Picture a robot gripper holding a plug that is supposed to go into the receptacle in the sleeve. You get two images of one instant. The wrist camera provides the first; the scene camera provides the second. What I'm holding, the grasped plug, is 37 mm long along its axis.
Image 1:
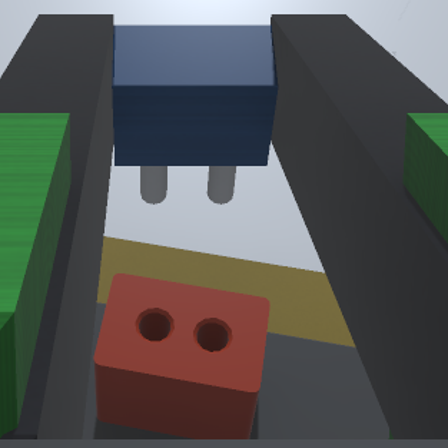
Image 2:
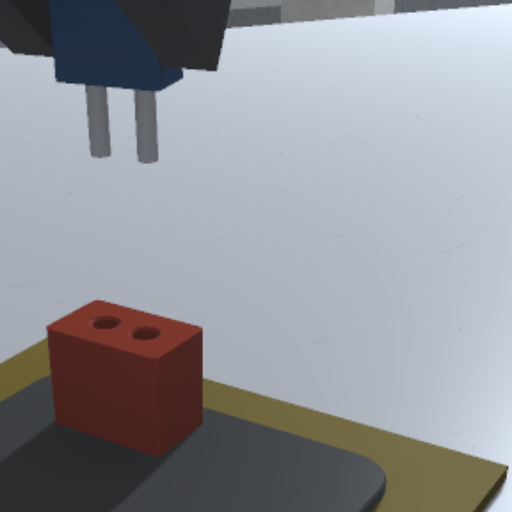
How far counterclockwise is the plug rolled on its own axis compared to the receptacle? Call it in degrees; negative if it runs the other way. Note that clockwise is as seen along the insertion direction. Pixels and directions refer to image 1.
11
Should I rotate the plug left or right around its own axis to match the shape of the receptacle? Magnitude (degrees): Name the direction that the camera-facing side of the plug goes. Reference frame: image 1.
11° left
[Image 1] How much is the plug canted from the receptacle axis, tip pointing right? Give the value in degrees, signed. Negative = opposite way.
1
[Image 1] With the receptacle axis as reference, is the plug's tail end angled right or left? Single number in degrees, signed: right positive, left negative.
-1
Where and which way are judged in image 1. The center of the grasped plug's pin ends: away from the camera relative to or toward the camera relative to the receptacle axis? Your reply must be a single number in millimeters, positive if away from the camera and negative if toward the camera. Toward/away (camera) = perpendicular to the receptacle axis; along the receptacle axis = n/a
6
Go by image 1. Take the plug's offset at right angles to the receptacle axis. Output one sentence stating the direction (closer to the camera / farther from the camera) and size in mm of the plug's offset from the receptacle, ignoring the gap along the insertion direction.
The plug is 6 mm farther from the camera.
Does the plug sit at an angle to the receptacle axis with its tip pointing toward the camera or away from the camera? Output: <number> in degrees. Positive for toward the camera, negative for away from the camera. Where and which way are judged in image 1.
-1
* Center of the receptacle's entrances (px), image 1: (183, 330)
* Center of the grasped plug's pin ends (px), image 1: (187, 193)
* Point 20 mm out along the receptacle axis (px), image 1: (187, 278)
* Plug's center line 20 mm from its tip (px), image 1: (190, 123)
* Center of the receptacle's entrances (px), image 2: (124, 327)
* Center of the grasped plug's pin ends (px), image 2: (124, 157)
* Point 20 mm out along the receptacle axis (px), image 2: (121, 249)
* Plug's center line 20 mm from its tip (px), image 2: (118, 65)
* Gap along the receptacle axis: 40 mm
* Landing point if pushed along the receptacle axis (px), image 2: (131, 318)
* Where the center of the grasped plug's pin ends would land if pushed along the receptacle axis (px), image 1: (178, 305)
